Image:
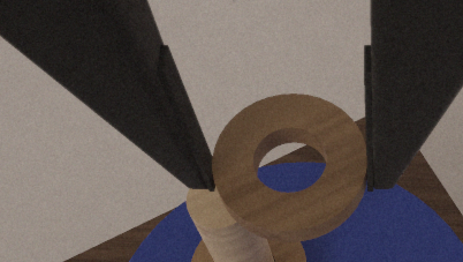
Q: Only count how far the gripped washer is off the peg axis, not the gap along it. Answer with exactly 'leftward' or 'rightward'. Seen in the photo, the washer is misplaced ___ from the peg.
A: rightward
